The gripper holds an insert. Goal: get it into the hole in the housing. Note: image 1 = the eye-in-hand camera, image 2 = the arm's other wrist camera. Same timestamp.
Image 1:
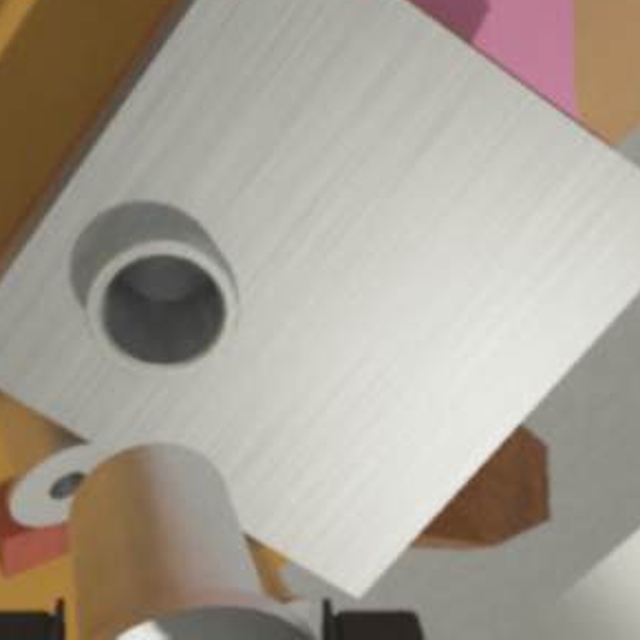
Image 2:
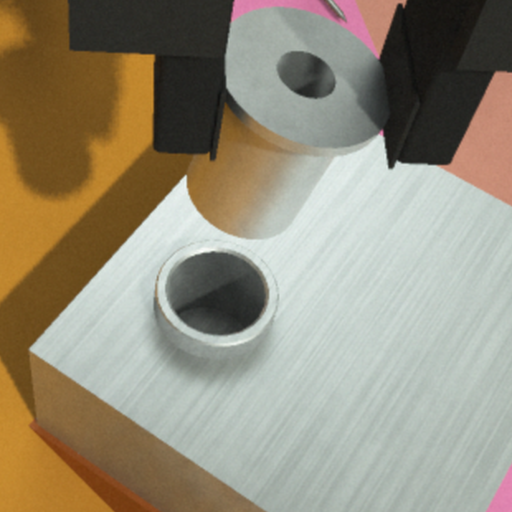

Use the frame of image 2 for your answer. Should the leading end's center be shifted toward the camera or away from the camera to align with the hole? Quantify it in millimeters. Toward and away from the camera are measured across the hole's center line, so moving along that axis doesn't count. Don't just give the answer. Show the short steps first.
Image 2: leading end at (243,190), hole at (217,290)
Image 1: leading end at (149,513), hole at (162,313)
Let g be the gap along the axis, d the offset away from image 2's camera, and s the offset to the right in image 2
s ≈ 0.8 mm
In image 2 it looks 17.2 mm out along the axis: 0.53 g + 0.85 d = 17.2
In image 1 it looks 23.8 mm out along the axis: 0.47 g - 0.88 d + 0.11 s = 23.8
Solving: g = 40.8 mm, d = -5.2 mm
=> Away, 5.2 mm
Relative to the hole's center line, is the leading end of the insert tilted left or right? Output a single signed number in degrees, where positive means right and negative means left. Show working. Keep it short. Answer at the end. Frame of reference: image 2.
Leading end at (243,190)
20 mm back along its center line: (285,112)
If it were straight, that would be at (260,108)
The difference has a component of 25.7 px right
At about 6.69 px/mm, that's 25.7 / 6.69 = 3.8 mm
Its rear end leans asin(3.8 / 20) = 11° that way, so its leading end points left
=> -11
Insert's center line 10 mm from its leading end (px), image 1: (162,574)
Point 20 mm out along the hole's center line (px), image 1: (157,380)
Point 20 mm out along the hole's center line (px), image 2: (228,234)
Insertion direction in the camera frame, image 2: [-0.06, 0.53, 0.85]
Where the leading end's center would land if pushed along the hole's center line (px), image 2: (217,312)
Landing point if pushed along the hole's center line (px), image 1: (161,341)
